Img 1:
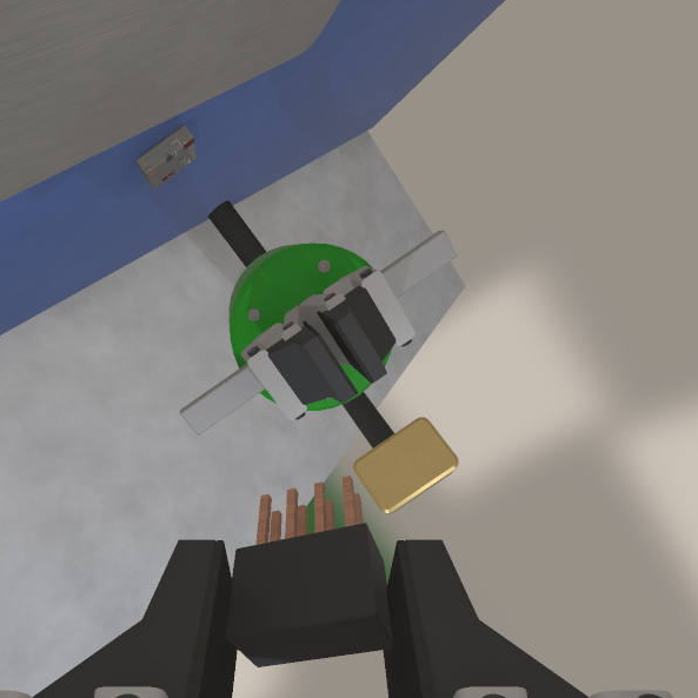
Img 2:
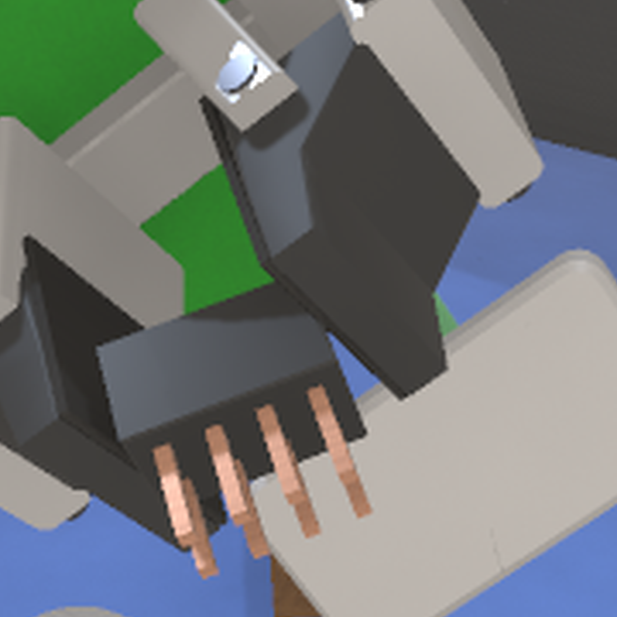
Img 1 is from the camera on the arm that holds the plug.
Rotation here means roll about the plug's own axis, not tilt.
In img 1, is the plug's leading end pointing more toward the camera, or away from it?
away
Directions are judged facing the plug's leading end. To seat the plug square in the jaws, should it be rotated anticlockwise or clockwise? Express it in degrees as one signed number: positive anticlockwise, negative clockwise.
+19
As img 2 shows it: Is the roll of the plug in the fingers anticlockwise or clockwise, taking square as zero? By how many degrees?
clockwise, 19°
